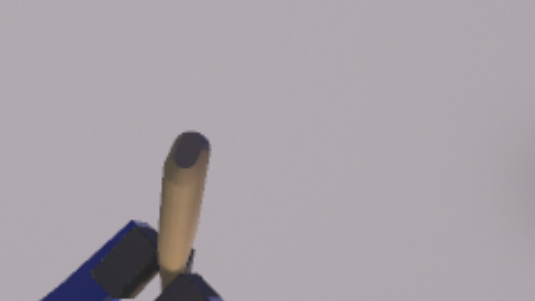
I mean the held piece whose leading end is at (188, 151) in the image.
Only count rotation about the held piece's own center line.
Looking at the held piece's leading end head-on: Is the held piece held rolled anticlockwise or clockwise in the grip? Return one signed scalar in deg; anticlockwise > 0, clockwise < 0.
+23
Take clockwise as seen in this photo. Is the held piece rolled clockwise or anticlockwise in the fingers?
Anticlockwise
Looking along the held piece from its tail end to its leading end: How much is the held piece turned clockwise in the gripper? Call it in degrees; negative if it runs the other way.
+23
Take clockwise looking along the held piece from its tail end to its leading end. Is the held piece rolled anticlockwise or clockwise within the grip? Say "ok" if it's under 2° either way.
Clockwise
